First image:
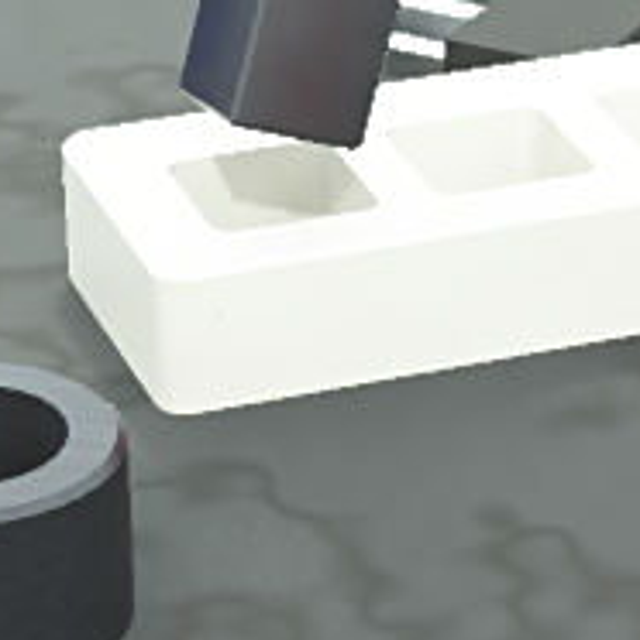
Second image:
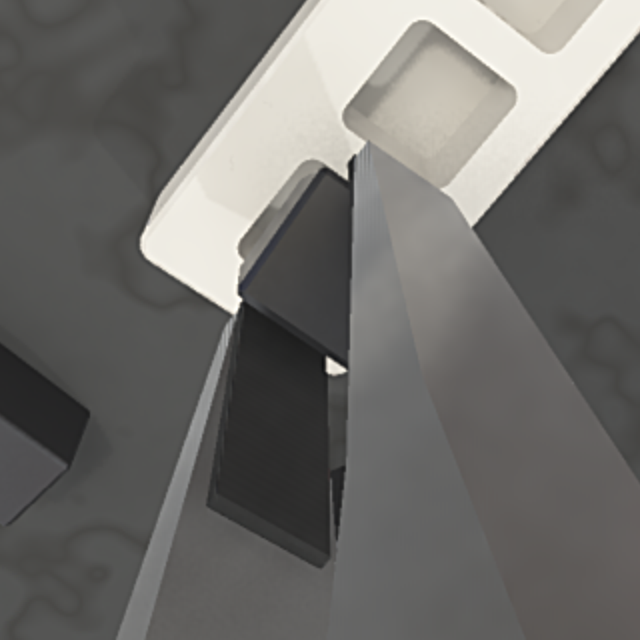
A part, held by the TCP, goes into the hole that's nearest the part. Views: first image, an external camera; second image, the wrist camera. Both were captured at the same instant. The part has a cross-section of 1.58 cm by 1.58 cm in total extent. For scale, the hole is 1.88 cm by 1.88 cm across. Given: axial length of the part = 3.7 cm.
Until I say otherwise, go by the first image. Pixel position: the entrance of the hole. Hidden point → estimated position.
(272, 184)

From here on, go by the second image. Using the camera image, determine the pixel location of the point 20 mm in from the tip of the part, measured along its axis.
(329, 263)

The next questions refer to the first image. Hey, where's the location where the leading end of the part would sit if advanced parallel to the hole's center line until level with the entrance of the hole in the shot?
(269, 181)

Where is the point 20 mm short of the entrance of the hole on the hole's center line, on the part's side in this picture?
(268, 8)

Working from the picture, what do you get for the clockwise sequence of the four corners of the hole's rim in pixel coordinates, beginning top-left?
(160, 162), (325, 136), (385, 207), (216, 235)

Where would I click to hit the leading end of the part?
(268, 123)

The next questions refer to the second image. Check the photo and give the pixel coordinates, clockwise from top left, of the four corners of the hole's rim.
(309, 152), (413, 226), (334, 320), (230, 251)

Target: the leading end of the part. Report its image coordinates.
(317, 254)

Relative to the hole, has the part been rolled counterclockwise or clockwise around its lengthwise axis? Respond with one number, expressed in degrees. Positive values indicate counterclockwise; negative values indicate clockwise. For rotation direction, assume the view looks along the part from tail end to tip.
+1

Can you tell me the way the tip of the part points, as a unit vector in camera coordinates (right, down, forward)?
[-0.14, 0.05, 0.99]

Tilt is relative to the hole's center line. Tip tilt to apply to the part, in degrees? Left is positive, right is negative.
-4°

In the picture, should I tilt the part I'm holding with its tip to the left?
No

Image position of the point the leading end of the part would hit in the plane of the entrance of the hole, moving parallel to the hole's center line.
(317, 235)

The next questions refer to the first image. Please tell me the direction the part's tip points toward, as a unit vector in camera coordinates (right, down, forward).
[-0.26, 0.92, 0.31]

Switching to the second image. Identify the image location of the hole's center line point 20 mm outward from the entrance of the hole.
(322, 303)

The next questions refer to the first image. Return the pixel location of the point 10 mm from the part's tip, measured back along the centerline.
(292, 30)

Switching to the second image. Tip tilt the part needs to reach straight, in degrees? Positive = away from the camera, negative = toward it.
-22°

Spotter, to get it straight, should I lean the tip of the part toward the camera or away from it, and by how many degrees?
Toward the camera, 22°

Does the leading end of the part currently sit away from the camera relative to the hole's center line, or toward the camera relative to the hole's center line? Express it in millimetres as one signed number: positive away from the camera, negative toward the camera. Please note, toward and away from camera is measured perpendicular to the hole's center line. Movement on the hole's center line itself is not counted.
-0.6

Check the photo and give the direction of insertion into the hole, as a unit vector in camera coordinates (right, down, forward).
[-0.06, -0.32, 0.95]

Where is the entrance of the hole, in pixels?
(322, 239)

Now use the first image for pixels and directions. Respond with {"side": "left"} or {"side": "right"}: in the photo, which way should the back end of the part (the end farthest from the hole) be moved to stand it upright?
{"side": "left"}

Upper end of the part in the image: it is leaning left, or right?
right
